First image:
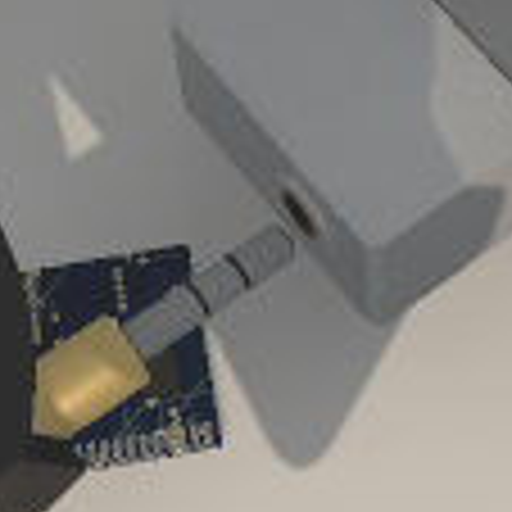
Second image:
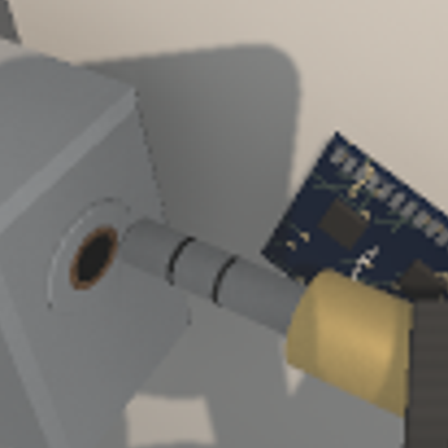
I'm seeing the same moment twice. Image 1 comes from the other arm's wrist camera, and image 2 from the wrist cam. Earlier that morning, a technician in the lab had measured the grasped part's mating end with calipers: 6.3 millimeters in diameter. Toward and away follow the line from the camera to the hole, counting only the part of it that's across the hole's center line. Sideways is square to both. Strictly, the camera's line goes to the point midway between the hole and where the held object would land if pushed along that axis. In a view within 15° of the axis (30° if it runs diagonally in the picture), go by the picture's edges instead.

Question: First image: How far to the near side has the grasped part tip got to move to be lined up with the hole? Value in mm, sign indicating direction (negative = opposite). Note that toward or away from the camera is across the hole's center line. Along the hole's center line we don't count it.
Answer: 4.0
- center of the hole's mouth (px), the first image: x=298, y=214
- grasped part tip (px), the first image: x=287, y=238
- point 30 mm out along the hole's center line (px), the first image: x=136, y=324
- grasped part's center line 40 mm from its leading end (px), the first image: x=70, y=386
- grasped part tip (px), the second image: x=131, y=238
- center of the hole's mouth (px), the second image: x=94, y=257
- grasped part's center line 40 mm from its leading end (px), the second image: x=380, y=347
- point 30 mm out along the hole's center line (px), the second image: x=275, y=340
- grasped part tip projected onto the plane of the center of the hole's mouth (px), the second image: x=117, y=231
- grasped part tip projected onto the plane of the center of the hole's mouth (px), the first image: x=300, y=229
